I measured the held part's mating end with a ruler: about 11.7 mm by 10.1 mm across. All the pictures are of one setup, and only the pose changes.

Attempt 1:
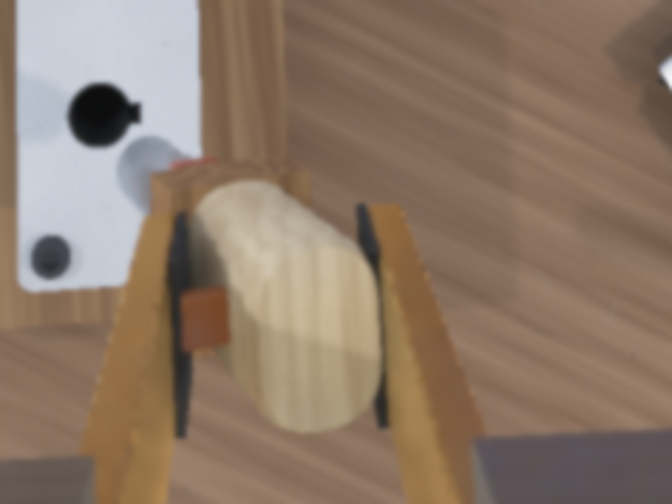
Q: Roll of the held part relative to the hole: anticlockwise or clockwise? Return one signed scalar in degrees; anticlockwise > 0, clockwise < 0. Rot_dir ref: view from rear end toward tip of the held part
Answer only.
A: 1
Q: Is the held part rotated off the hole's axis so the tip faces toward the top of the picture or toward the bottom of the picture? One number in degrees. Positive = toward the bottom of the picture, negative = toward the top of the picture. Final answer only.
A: 1

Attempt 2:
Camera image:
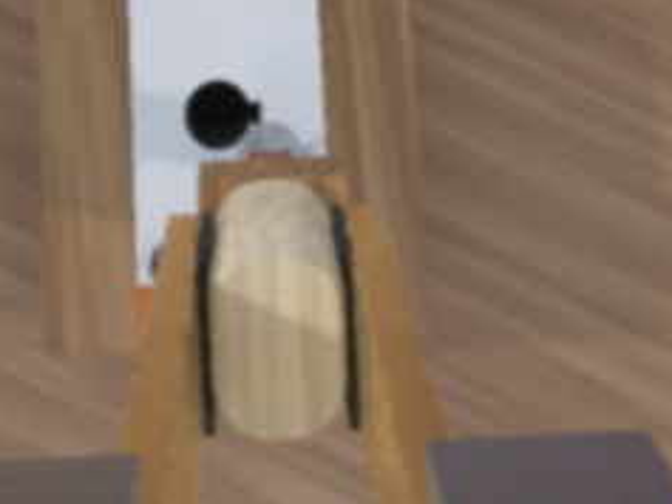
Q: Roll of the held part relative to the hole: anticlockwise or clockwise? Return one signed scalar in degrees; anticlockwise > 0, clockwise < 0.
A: 0
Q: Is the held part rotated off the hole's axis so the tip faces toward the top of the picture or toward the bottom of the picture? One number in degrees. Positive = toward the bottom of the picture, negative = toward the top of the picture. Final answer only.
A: -3
